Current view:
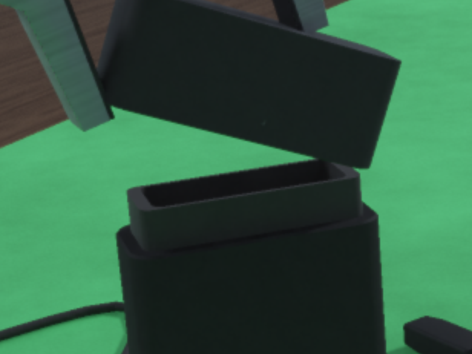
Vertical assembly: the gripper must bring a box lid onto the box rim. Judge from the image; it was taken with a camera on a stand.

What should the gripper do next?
Swing the box lid's top 21° to the left and 7° nearer to the camera, pivoting on its bottom. Twist it 3° anticlockwise, as seen from its top. Move the box lid 1.6 mm to the right and 32.4 mm further from the camera. Then guide it straight on.
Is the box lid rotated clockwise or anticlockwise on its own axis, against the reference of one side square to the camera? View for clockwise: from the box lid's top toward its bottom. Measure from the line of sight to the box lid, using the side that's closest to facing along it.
anticlockwise
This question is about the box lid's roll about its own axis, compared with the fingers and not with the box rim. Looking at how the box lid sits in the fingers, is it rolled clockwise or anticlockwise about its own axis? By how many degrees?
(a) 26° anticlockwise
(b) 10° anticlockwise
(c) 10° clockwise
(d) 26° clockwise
c
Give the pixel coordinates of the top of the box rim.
(243, 182)
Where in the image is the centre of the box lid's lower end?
(231, 128)
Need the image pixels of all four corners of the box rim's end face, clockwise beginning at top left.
(123, 188), (336, 155), (363, 176), (140, 212)
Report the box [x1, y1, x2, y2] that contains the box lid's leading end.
[88, 84, 376, 173]
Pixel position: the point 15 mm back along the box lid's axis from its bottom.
(251, 56)
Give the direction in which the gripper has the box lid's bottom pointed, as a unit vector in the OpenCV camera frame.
[-0.28, 0.95, 0.13]
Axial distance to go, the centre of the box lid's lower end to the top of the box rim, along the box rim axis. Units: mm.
21.2 mm
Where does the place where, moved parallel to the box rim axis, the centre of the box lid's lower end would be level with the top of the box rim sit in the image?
(239, 228)
